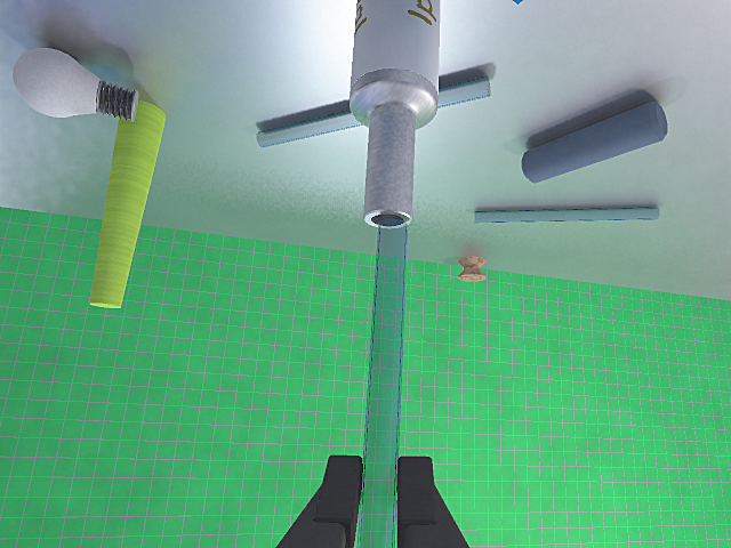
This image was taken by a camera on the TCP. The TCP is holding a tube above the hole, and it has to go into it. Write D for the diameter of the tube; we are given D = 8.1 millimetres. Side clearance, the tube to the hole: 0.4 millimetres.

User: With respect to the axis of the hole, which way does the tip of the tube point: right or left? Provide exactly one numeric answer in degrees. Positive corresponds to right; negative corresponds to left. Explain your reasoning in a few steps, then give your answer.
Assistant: Tip at x=393, y=225
50 mm back along its center line: x=382, y=419
If it were straight, that would be at x=383, y=419
The difference has a component of 1.2 px left
At about 4.2 px/mm, that's 1.2 / 4.2 = 0.3 mm
Its back end leans asin(0.3 / 50) = 0° that way
Answer: 0

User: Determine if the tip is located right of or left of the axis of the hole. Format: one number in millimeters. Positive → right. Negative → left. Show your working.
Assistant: Tip at x=393, y=225, hole at x=387, y=220
Gap along the axis ≈ 1.4 mm
Pushed straight in, it lands at x=393, y=220
Its miss has a component of 5.9 px right
Scale that way ≈ 3.71 px/mm
Offset = 5.9 / 3.71 = 1.6 mm
Answer: +1.6

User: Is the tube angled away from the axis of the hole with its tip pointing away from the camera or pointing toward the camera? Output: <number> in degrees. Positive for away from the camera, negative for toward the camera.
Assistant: +5
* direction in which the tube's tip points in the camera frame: [0.06, -0.95, 0.32]
